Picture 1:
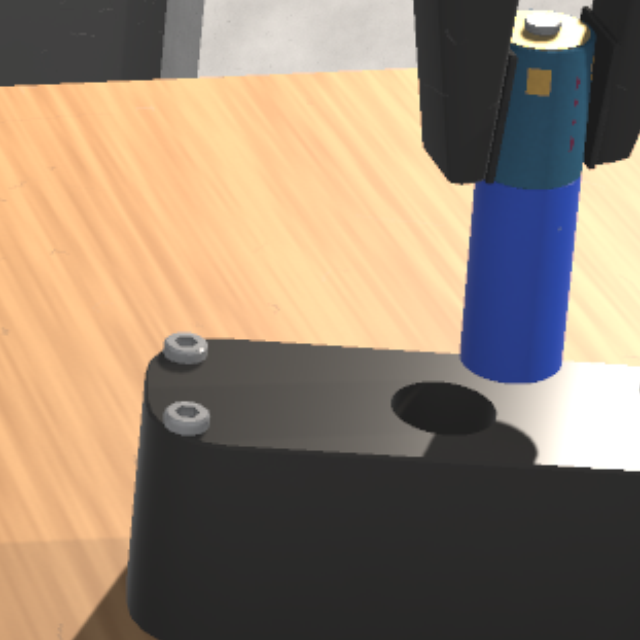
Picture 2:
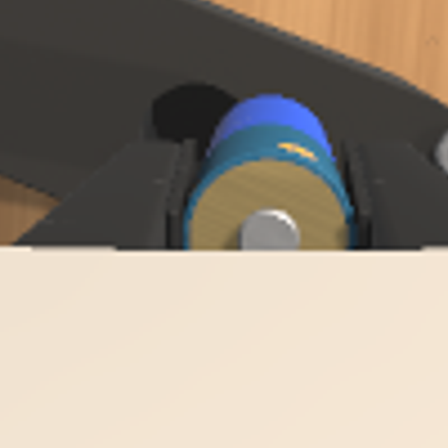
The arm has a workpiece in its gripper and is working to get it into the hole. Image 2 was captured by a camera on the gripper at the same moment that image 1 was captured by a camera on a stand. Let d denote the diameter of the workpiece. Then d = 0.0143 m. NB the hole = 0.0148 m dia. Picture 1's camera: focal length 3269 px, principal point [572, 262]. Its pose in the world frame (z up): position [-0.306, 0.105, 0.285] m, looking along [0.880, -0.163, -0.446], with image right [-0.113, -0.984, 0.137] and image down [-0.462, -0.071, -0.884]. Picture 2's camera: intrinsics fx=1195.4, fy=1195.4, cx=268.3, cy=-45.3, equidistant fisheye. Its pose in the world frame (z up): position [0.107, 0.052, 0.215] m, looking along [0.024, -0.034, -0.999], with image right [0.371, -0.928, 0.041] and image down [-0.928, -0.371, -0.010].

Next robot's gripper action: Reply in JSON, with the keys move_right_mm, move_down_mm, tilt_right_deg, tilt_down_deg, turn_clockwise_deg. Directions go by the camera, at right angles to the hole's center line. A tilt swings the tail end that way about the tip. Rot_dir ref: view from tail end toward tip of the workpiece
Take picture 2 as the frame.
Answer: {"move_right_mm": -9.2, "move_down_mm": -0.7, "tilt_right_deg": 2, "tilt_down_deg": 1, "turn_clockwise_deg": 0}
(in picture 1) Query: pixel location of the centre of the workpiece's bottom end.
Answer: [510, 360]
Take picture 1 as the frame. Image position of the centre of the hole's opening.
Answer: [443, 408]
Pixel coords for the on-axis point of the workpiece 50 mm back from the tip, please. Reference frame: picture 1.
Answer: [542, 29]
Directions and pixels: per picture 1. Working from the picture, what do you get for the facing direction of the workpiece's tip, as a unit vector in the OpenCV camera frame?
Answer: [-0.09, 0.89, 0.45]
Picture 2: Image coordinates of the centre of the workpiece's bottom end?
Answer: [269, 153]
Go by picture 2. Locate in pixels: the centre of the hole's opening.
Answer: [196, 140]
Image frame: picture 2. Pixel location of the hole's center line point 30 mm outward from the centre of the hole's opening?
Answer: [190, 182]
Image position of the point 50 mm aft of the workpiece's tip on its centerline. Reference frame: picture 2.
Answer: [268, 237]
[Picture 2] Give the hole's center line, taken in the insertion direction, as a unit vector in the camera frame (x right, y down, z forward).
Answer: [-0.04, 0.01, 1.00]
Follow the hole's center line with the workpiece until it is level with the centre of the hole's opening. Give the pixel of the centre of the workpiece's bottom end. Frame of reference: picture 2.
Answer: [267, 145]
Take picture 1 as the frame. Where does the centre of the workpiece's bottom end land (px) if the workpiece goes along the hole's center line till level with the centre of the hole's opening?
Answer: [504, 402]
